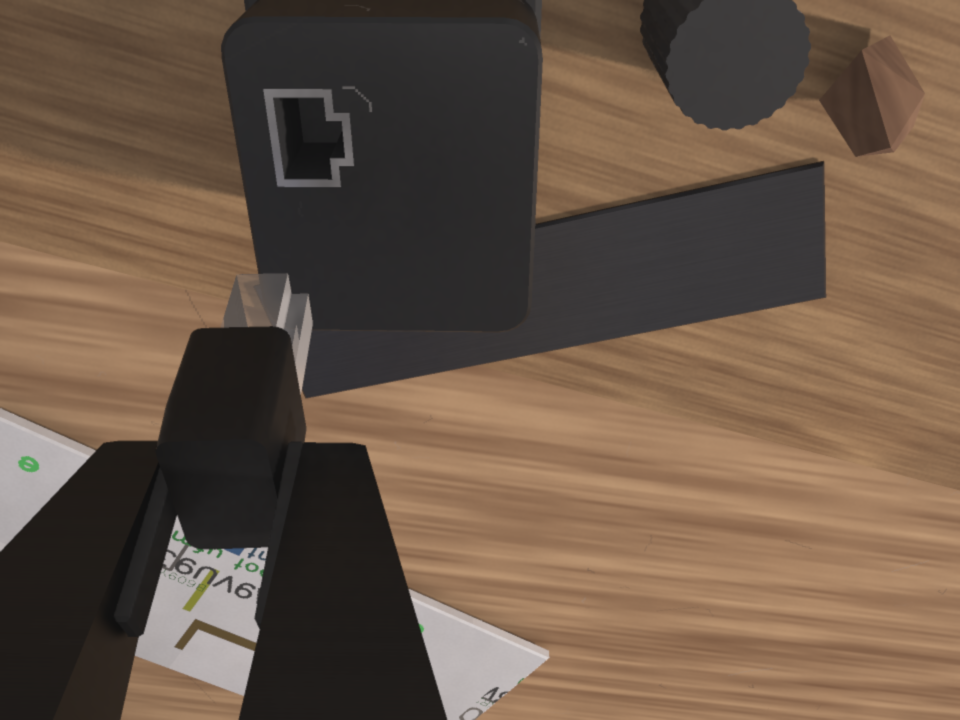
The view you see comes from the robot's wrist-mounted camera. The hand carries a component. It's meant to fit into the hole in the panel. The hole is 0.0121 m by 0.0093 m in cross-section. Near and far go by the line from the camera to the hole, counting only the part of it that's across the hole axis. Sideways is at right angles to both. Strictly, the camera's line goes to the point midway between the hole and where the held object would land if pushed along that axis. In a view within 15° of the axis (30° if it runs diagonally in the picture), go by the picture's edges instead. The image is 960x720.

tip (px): (269, 308)
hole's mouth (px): (303, 139)
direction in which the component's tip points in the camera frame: [-0.05, -0.64, 0.77]
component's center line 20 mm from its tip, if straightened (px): (230, 400)
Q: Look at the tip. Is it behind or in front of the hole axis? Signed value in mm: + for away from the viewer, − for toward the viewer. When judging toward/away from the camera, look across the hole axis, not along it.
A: 15.4
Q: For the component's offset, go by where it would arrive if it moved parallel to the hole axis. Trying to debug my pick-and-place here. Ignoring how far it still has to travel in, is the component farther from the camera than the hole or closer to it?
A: Farther
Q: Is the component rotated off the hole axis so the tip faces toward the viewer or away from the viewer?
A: toward
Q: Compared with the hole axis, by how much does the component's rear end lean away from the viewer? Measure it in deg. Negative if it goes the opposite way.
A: 3
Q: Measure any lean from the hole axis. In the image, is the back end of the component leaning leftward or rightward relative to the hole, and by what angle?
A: Rightward, 6°
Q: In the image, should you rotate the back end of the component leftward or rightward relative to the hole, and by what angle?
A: Leftward, 6°
